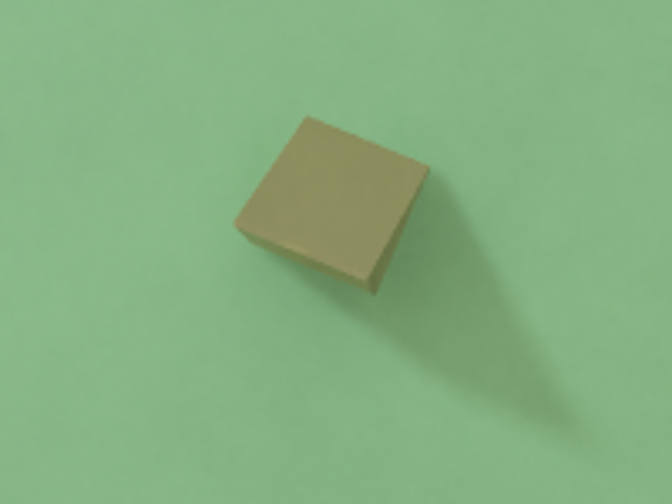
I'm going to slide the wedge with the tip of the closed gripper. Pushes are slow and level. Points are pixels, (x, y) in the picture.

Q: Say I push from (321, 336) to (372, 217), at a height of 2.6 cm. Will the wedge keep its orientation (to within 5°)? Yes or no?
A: No
